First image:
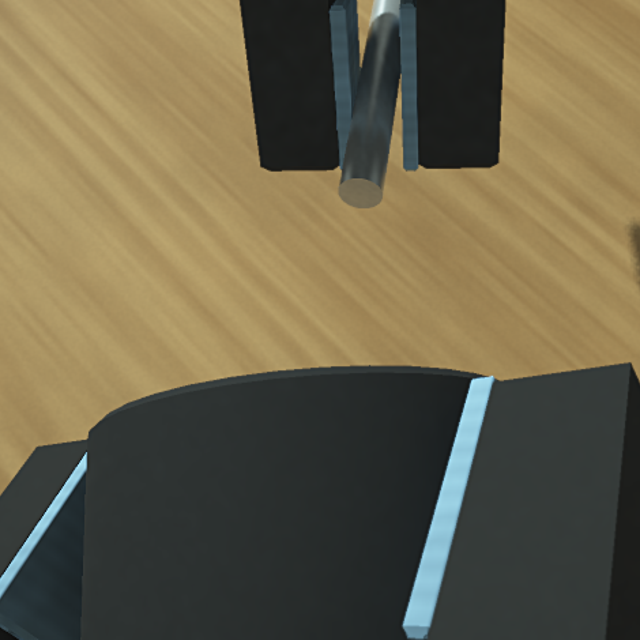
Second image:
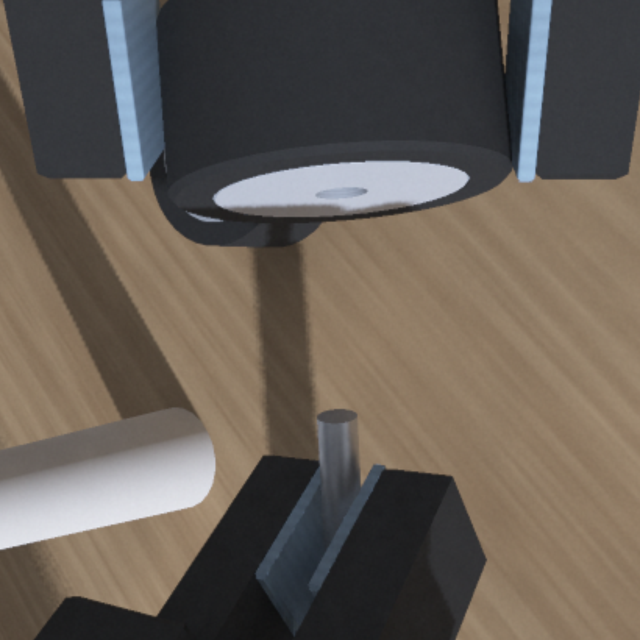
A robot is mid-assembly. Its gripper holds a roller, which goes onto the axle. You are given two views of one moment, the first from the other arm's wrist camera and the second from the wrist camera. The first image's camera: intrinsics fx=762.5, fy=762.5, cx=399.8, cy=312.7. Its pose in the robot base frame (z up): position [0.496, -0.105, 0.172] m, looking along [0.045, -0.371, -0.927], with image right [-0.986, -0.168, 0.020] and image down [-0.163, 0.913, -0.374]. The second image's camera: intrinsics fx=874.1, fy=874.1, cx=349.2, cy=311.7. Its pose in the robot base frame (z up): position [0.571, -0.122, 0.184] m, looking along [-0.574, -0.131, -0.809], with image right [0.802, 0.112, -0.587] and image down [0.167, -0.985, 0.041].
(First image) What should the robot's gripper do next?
Swing the roller's rear end 13° left and 11° closer to the camera, pivoting on its leading end. Shift the roller 0.8 mm right and 2.0 mm closer to the camera. Then guide it straight on.
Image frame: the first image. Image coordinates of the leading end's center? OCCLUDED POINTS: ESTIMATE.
(314, 422)
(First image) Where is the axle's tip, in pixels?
(360, 193)
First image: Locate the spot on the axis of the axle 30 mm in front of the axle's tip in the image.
(321, 430)
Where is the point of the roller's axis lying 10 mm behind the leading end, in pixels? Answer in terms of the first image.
(320, 526)
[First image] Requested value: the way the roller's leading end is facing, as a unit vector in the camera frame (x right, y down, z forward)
[-0.10, -0.94, 0.33]
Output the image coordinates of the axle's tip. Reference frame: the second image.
(337, 416)
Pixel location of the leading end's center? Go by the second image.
(341, 193)
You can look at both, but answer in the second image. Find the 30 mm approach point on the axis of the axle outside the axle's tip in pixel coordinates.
(324, 181)
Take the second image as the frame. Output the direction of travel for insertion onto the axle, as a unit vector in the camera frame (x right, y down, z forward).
[0.05, 0.97, 0.24]
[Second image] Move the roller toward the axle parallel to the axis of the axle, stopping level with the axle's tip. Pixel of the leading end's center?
(352, 413)
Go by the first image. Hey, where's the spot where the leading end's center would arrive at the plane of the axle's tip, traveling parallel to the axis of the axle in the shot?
(351, 203)
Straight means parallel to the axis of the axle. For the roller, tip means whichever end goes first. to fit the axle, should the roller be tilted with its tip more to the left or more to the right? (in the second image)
left
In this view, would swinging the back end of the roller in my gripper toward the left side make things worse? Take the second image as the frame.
Yes
